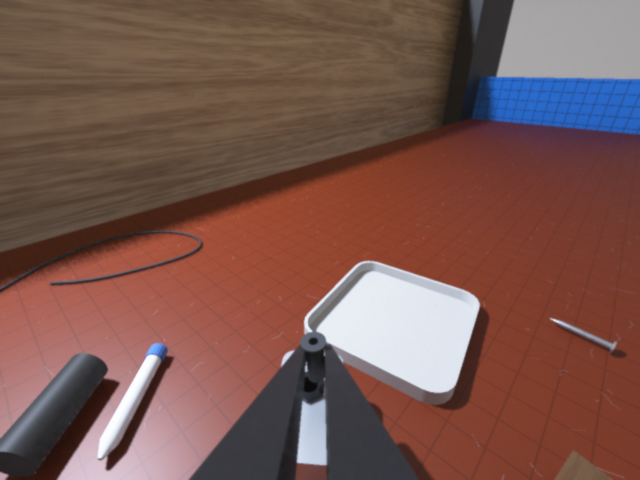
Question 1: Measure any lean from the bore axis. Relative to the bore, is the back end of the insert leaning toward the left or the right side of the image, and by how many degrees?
Toward the left side, 4 degrees
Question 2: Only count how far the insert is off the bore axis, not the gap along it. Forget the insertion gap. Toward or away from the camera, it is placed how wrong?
Too much toward the camera
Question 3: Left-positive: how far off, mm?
-4.3 mm
